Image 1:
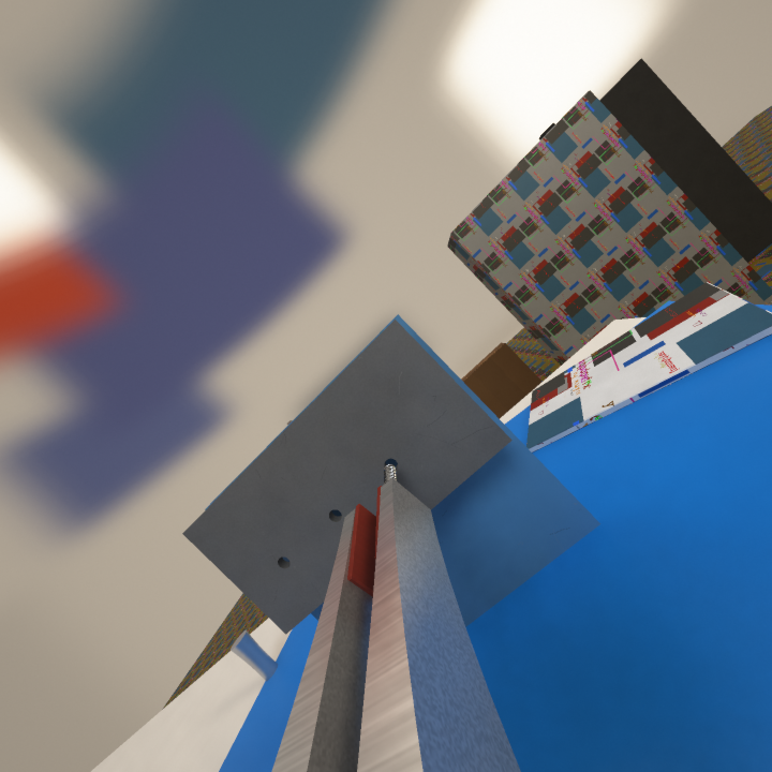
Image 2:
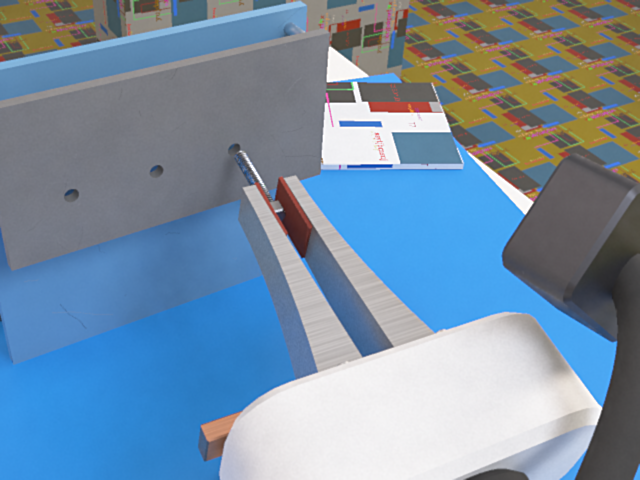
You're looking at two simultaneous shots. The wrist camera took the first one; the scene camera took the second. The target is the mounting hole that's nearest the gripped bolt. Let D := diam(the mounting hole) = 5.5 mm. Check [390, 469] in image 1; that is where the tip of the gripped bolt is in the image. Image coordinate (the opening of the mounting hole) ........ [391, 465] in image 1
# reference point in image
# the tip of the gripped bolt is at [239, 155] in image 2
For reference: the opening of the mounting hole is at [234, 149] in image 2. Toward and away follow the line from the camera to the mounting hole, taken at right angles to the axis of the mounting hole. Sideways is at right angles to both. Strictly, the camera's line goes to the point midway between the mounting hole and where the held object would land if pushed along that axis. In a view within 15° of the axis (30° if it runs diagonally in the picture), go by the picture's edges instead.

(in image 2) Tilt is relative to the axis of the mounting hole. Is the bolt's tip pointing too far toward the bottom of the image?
No
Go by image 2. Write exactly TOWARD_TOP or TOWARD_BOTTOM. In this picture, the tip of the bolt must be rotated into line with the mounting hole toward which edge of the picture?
TOWARD_BOTTOM
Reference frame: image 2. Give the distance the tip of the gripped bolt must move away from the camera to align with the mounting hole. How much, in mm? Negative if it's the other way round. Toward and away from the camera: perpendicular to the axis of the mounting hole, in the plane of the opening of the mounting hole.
0
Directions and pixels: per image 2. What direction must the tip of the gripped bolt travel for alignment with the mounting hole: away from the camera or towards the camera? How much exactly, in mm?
0 mm
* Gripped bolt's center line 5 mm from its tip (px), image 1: [390, 477]
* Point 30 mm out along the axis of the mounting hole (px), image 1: [383, 501]
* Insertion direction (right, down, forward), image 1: [0.09, -0.13, 0.99]
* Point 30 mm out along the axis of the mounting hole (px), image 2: [273, 188]
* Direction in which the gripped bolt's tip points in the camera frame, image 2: [-0.44, -0.72, 0.54]
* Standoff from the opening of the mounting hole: 5 mm
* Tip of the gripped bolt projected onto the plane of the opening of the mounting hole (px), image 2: [234, 149]
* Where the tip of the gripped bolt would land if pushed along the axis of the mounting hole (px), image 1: [390, 465]
